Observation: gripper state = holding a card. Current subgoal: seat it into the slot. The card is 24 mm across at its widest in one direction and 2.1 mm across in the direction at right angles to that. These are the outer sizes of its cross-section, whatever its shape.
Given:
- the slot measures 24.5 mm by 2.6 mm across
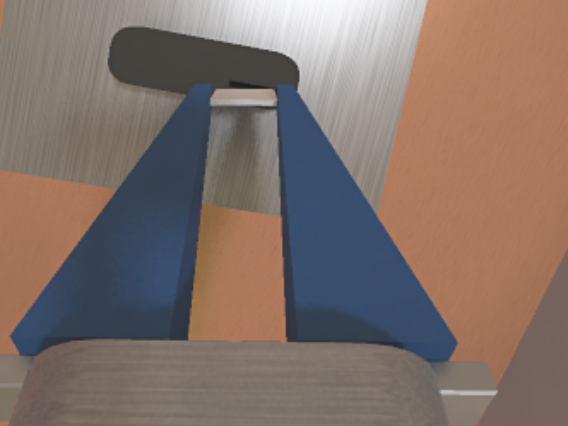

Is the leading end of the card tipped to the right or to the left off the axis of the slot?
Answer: Right
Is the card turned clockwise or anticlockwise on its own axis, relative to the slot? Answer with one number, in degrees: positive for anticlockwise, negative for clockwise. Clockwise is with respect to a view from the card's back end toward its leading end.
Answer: 10.0
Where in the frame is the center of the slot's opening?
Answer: (256, 88)
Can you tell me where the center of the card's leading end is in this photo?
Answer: (245, 91)
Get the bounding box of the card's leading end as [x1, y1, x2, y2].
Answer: [216, 88, 273, 94]
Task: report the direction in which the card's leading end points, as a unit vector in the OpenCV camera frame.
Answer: [0.01, -0.14, 0.99]
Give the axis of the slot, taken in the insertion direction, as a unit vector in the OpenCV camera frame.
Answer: [-0.03, -0.14, 0.99]
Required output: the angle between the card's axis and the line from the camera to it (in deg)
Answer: 7.1°
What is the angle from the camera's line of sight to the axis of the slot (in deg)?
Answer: 7.7°
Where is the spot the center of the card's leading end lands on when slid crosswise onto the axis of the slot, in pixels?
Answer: (257, 91)
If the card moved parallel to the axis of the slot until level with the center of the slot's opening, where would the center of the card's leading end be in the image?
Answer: (244, 88)
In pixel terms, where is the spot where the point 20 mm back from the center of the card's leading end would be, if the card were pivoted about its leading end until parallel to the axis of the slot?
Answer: (246, 98)
